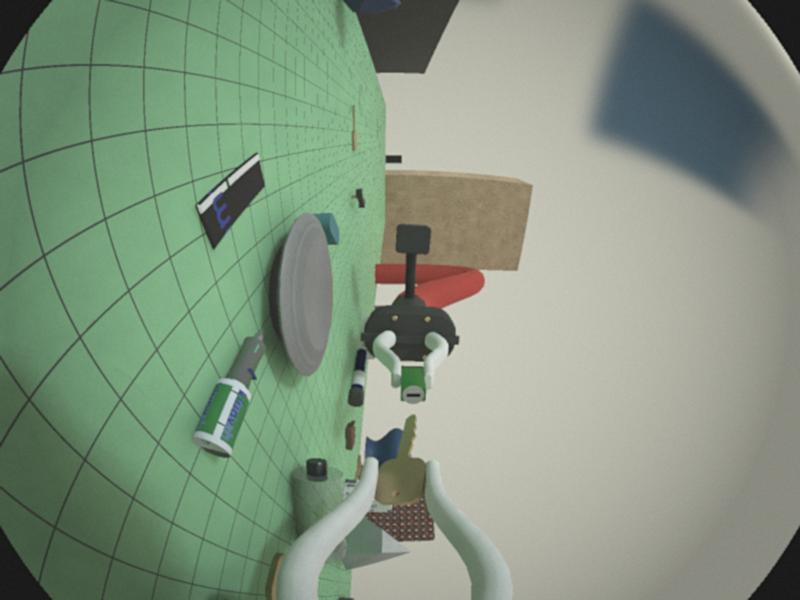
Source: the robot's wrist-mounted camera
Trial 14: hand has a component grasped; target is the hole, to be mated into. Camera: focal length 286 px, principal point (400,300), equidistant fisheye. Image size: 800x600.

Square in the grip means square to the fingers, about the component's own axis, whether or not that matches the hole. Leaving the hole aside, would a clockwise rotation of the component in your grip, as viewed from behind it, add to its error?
No

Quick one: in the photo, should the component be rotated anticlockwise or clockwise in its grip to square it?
It should be rotated clockwise in its grip.

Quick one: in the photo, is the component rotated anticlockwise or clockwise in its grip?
It's rotated anticlockwise in its grip.

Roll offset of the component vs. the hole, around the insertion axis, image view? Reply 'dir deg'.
ccw 25

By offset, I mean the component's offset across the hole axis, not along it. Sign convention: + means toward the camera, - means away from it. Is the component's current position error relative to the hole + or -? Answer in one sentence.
The error is -.

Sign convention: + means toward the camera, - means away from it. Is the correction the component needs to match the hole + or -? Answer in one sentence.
The correction is +.

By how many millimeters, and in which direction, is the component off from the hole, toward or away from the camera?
2.1 mm away from the camera

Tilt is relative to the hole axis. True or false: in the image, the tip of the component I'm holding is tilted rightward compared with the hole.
True

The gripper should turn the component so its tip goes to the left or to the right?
So the tip goes to the left.

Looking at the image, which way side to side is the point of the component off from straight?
Right

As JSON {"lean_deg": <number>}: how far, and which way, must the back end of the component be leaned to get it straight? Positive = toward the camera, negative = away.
{"lean_deg": 15}

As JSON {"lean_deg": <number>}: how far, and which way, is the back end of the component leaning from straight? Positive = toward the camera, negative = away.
{"lean_deg": -15}

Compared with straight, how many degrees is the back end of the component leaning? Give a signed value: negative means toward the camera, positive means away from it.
+15°
